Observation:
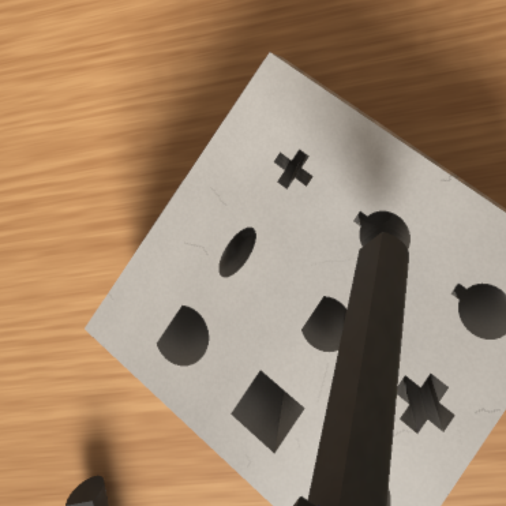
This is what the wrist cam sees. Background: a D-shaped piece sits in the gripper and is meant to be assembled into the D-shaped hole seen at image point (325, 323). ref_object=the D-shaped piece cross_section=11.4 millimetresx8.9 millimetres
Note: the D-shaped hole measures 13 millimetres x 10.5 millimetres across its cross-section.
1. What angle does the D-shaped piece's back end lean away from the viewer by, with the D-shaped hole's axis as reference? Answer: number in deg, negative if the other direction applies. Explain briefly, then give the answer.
If it were straight, the D-shaped piece would be seen about 22° from end-on
It's seen about 53° from end-on
Its back end leans 53 - 22 = 31° away from the viewer, so its tip points toward the viewer
So: 31

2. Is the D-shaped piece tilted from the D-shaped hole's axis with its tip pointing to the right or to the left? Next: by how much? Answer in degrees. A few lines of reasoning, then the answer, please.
Tip at (382, 249)
30 mm back along its center line: (358, 405)
If it were straight, that would be at (405, 328)
The difference has a component of 53.5 px to the left
At about 6.41 px/mm, that's 53.5 / 6.41 = 8.3 mm
Its back end leans asin(8.3 / 30) = 16° that way, so its tip points to the right
So: 16° right

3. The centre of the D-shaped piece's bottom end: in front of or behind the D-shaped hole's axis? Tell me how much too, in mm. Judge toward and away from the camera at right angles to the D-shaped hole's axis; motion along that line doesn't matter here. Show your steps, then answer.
Tip at (382, 249), D-shaped hole at (325, 323)
Gap along the axis ≈ 9.9 mm
Pushed straight in, it lands at (378, 233)
Its miss has a component of 91.0 px toward the viewer
Scale that way ≈ 4.28 px/mm
Offset = 91.0 / 4.28 = 21.3 mm
So: 21.3 mm in front

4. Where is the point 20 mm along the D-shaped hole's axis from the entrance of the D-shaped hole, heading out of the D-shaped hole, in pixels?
(324, 382)
